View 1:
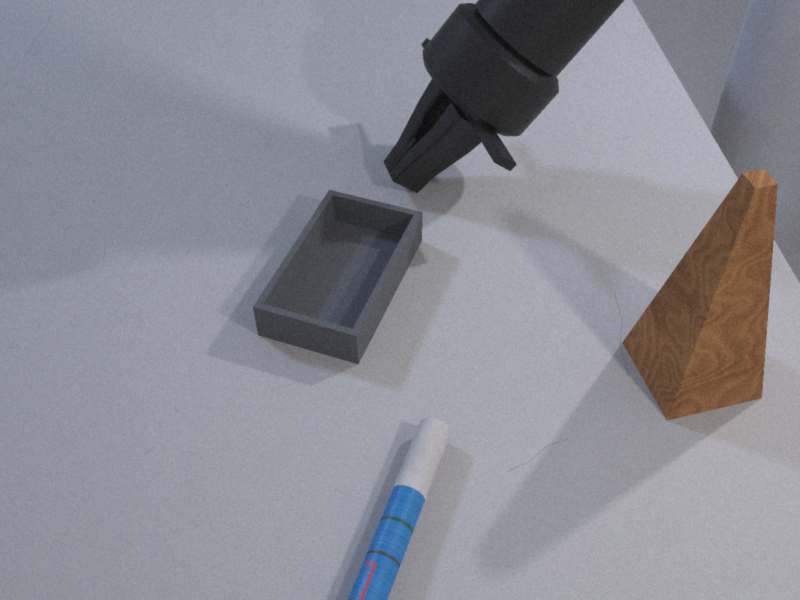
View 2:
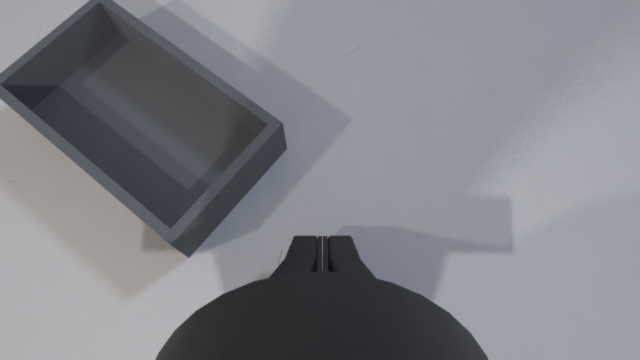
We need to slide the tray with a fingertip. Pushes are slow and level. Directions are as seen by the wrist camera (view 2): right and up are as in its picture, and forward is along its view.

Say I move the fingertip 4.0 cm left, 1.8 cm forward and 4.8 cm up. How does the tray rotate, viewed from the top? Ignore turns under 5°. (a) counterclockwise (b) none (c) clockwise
a

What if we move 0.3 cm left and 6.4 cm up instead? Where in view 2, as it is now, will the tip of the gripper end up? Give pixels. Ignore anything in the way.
[313, 89]

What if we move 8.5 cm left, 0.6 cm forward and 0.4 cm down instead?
[102, 269]

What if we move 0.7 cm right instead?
[341, 262]

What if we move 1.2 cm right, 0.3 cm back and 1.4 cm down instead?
[355, 302]
